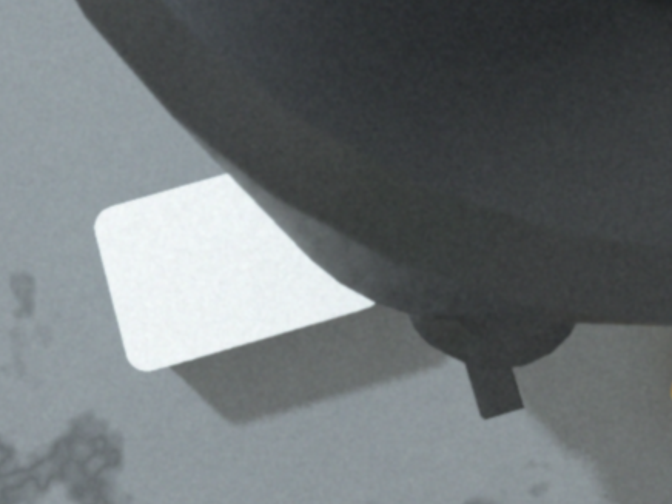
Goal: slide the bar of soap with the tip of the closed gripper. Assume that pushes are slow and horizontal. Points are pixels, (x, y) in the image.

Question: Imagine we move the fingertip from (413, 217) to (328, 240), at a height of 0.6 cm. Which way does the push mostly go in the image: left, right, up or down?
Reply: left

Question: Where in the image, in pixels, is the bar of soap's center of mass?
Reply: (246, 260)

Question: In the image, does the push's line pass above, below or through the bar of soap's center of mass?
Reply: Through it

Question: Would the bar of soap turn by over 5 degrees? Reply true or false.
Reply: false
